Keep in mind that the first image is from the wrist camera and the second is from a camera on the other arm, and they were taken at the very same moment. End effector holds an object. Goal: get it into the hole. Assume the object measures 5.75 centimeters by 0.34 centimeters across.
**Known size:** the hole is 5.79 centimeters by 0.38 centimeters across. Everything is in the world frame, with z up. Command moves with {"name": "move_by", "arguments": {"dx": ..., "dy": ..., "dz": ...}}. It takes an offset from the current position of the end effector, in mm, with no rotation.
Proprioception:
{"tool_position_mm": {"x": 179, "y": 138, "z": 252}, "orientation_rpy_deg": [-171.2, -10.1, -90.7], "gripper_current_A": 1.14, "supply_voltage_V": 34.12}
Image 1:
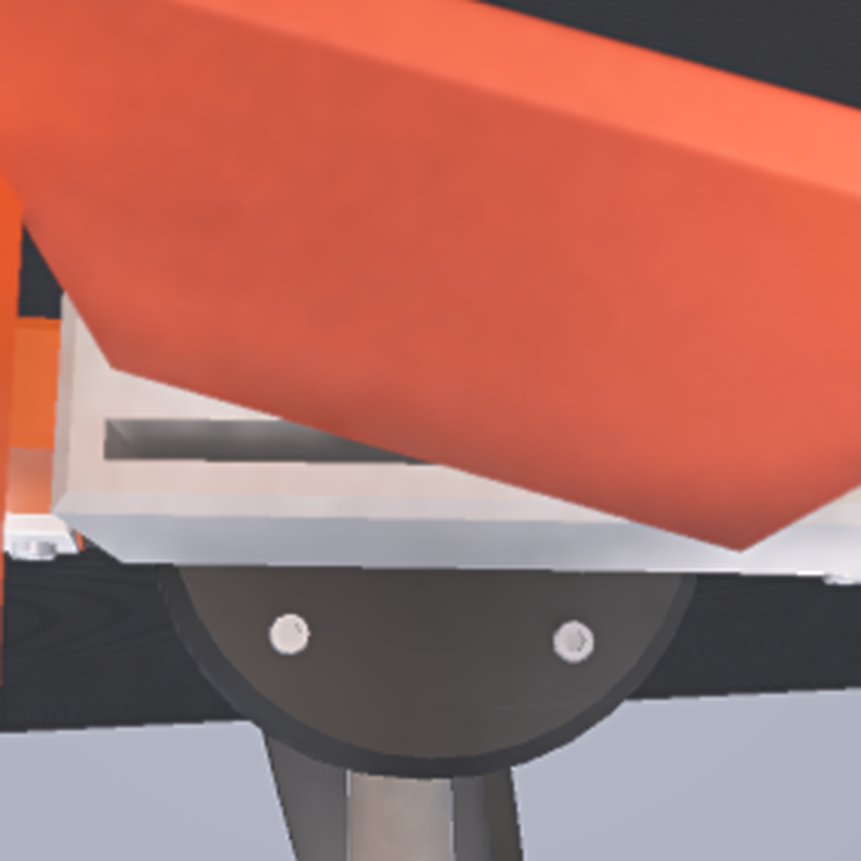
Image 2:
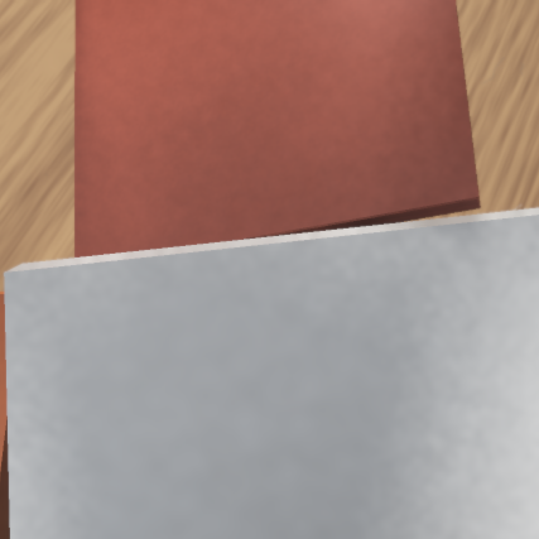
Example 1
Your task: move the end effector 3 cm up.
{"name": "move_by", "arguments": {"dx": 0, "dy": 0, "dz": 30}}
